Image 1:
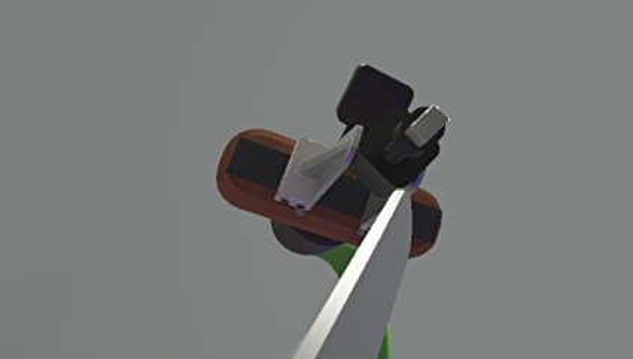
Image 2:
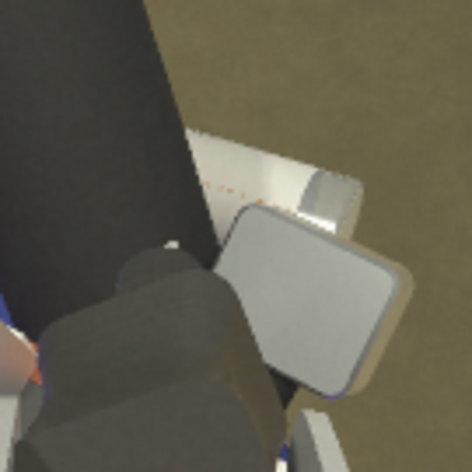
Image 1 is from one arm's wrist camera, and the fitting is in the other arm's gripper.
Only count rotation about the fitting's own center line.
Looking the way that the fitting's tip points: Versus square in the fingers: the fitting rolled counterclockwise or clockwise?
Counterclockwise

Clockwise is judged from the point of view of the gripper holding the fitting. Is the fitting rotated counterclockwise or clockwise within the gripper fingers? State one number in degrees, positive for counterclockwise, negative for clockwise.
26
